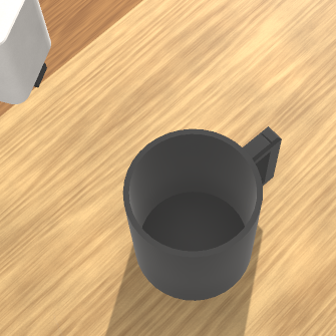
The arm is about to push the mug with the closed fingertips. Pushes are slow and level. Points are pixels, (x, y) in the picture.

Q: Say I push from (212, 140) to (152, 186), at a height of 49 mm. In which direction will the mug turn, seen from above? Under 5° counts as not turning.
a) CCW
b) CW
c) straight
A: a

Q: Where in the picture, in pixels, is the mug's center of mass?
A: (200, 217)

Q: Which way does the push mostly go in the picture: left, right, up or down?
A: left
